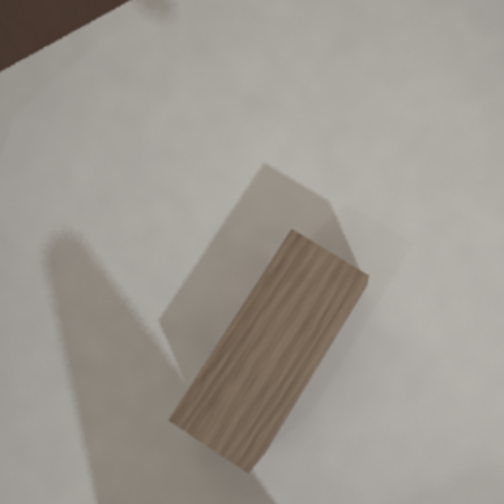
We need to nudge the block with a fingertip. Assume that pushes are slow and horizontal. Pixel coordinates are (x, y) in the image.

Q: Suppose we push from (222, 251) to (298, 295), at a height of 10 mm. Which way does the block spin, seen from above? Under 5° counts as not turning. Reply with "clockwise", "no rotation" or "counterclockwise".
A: clockwise
